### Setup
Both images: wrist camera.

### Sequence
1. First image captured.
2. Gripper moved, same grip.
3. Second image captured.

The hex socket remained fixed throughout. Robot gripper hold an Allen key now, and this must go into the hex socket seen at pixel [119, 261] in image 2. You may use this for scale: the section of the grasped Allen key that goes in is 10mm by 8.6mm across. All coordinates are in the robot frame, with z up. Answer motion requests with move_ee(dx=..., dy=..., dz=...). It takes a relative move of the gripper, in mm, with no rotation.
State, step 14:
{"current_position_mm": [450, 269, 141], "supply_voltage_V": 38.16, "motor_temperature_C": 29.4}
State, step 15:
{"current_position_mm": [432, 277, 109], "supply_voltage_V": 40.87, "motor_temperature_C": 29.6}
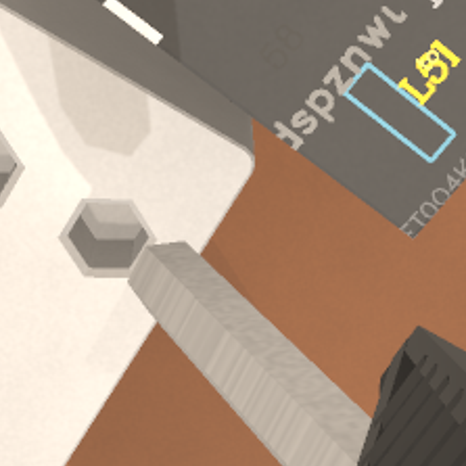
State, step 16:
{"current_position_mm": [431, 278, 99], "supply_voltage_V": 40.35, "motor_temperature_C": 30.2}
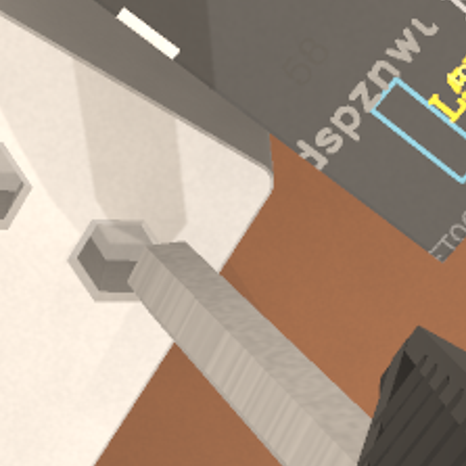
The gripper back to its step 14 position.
move_ee(dx=19, dy=-9, dz=42)
